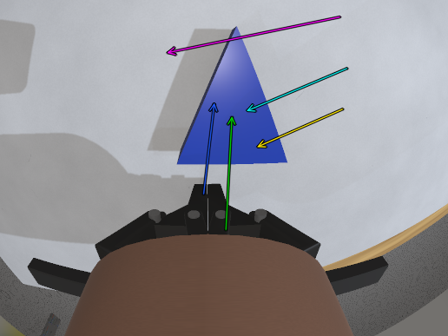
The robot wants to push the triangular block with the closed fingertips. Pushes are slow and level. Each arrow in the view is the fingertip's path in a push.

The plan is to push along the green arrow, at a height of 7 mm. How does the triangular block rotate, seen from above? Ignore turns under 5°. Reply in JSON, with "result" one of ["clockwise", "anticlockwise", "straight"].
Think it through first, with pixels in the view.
The push goes from (225, 229) to (231, 117).
In the view, it goes mostly up.
The center of mass is at (233, 116).
The push's line passes through the center of mass.
Pushing up, through the center of mass, slides it with almost no turn.
Answer: {"result": "straight"}
